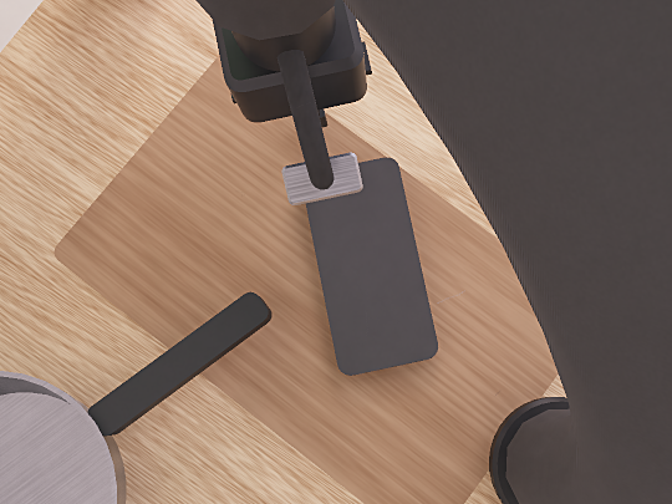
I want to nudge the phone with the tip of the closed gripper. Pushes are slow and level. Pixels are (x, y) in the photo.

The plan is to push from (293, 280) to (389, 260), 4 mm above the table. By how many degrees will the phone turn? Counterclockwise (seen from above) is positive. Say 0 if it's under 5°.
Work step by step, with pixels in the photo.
In the photo, it goes mostly right.
The center of mass is at (369, 264).
The push's line passes through the center of mass.
Pushing right, through the center of mass, slides it with almost no turn.
Answer: 0
